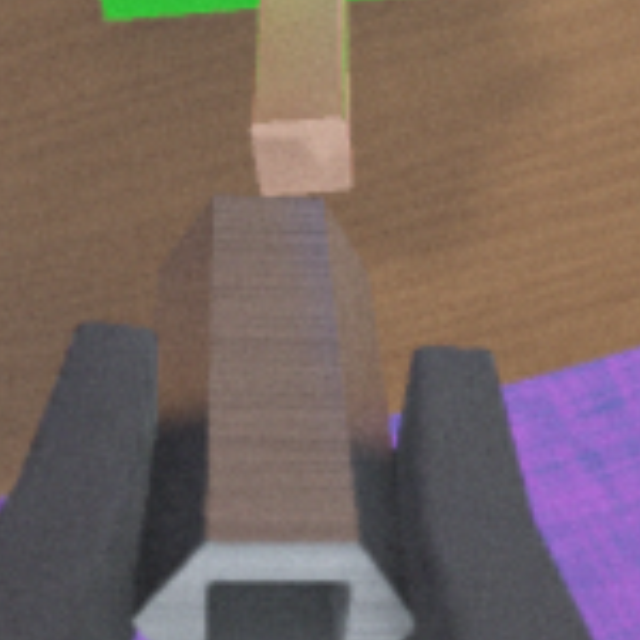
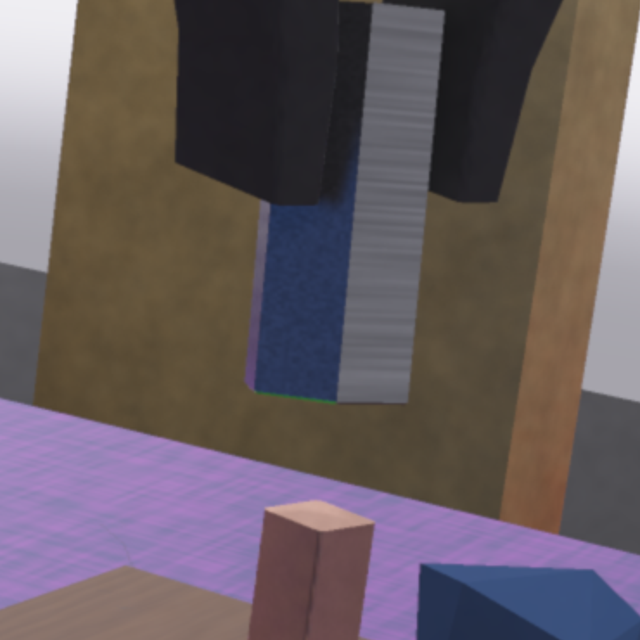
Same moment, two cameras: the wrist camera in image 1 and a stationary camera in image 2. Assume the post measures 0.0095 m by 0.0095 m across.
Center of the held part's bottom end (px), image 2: [324, 394]

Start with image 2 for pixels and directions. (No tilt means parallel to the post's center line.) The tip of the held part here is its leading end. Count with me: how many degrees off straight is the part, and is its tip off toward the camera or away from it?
8 degrees, toward the camera.

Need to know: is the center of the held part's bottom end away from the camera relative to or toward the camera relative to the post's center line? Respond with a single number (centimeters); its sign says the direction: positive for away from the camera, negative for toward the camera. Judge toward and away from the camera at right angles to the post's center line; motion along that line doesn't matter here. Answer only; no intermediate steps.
-0.36

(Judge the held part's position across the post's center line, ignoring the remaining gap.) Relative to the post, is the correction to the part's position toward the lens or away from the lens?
Away from the lens

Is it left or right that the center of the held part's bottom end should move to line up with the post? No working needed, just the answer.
Right

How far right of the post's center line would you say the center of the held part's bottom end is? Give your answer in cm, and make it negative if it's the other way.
-0.13
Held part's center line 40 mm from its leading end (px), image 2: [357, 38]
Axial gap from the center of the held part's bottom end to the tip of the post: 1.51 cm
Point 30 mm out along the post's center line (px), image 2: [354, 261]
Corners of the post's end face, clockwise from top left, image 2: [261, 508], [318, 499], [377, 522], [321, 531]
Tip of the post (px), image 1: [301, 157]
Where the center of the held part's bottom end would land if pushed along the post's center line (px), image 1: [268, 171]
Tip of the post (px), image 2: [319, 515]
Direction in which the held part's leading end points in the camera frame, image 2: [-0.08, 0.99, 0.10]
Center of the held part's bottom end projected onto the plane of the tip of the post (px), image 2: [307, 522]
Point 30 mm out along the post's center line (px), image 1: [297, 373]
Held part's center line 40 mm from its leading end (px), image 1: [274, 588]
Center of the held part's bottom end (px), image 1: [263, 270]

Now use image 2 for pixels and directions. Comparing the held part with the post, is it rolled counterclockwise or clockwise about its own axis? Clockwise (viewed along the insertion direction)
Clockwise
